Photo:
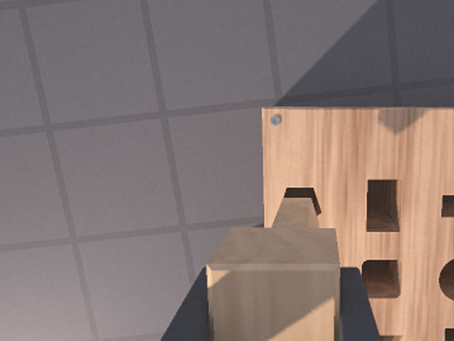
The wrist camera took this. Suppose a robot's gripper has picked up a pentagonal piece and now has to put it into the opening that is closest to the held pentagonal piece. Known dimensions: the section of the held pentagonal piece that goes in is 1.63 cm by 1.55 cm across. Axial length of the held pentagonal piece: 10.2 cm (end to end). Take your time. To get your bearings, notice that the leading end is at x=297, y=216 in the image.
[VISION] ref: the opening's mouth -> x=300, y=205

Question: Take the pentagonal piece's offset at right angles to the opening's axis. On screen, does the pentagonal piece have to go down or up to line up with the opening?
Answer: Down
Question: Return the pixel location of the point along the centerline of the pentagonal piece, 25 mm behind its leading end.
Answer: x=293, y=232
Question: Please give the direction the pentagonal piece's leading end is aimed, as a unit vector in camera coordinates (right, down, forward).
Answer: [-0.01, -0.23, 0.97]
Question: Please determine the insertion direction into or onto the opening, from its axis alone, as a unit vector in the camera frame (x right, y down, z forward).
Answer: [-0.01, -0.23, 0.97]
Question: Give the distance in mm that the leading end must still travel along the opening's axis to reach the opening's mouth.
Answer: Hard to tell when looking along the axis: probably 24 to 49 mm. A look from the side would settle it.
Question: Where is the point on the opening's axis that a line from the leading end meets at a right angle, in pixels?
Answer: x=296, y=224
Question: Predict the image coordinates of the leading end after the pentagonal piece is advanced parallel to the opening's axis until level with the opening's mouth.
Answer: x=300, y=199
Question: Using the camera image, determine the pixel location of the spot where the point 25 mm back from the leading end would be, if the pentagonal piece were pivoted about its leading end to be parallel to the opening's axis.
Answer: x=294, y=232
